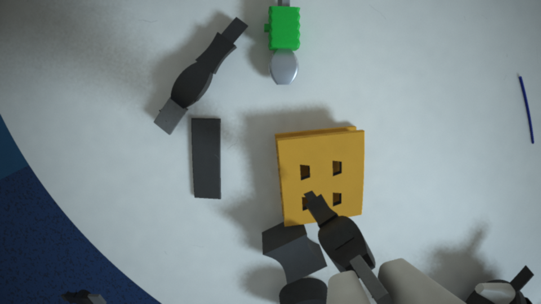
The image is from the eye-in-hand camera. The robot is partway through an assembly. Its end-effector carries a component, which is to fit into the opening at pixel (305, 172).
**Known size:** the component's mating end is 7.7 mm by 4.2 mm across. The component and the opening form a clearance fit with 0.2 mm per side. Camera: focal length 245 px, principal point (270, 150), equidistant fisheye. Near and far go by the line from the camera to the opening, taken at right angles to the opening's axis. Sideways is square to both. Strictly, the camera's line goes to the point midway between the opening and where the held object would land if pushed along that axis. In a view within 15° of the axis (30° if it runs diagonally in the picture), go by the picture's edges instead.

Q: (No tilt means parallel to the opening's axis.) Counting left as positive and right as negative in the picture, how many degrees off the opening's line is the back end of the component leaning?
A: -5.5°

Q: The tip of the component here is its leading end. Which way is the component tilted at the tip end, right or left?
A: Left

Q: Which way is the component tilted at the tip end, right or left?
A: Left

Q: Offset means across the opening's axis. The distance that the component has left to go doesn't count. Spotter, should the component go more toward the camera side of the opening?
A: Yes

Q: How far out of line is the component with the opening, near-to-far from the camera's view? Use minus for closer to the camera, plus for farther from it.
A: +7.7 mm

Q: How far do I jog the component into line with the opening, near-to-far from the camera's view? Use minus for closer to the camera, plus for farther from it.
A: -7.7 mm

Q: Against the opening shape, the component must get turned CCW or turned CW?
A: CW

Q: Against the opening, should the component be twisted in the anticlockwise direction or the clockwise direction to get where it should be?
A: clockwise
